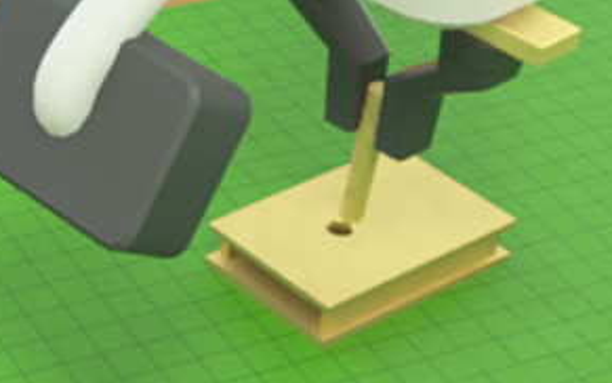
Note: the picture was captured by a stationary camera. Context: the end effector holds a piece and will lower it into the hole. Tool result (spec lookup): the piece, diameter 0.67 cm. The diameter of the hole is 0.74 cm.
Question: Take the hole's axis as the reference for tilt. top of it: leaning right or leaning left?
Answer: right
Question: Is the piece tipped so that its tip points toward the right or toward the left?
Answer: Its tip points toward the left.
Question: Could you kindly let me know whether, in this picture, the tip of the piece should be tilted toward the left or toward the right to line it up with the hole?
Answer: The tip should be tilted toward the right.
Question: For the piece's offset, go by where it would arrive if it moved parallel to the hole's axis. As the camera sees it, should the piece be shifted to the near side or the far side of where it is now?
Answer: the far side
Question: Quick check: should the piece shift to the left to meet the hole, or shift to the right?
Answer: It should shift to the left.
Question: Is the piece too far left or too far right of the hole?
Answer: right
